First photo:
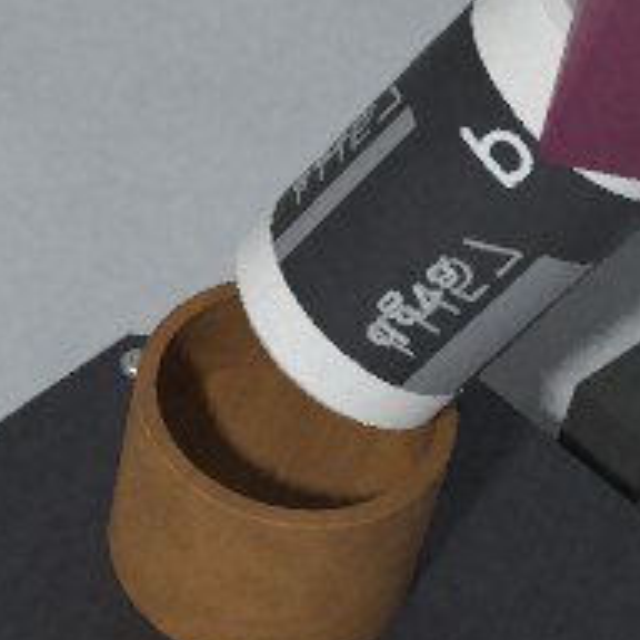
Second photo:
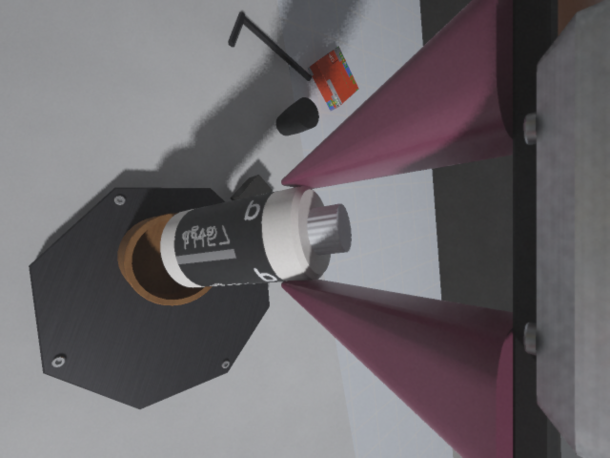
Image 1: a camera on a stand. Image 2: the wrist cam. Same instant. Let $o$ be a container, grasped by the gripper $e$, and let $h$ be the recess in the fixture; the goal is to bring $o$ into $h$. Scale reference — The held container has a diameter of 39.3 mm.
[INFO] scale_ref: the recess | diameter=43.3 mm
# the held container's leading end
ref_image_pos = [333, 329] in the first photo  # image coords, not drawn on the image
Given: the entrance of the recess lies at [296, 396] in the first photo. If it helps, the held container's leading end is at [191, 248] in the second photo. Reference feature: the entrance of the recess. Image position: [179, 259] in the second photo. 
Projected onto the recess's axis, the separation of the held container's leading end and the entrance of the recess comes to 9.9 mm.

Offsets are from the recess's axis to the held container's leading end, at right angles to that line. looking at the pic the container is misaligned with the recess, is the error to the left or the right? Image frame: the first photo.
to the right
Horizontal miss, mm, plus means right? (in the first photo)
2.9 mm
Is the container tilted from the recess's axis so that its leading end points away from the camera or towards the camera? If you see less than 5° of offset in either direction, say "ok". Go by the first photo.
towards
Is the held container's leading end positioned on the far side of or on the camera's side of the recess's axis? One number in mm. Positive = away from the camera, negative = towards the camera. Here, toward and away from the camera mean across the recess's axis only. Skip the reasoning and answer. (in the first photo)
6.2
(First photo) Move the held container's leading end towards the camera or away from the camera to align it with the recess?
towards
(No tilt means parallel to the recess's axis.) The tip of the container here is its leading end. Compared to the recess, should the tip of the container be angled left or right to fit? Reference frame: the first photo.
Right.
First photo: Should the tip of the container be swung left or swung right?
It should be swung right.
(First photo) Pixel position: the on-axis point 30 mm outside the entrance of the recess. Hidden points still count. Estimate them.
[329, 265]
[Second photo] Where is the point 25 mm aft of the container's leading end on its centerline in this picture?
[230, 243]
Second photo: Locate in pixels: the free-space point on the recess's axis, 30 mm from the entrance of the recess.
[196, 263]
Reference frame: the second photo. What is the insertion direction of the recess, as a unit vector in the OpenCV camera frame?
[-0.62, 0.00, 0.78]
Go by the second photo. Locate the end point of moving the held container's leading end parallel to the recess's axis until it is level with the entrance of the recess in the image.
[186, 248]
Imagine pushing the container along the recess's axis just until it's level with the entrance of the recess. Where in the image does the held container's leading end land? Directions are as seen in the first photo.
[322, 371]
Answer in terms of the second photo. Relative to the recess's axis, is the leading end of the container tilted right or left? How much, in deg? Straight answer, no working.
27.8° left
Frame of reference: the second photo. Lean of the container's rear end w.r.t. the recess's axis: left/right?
right
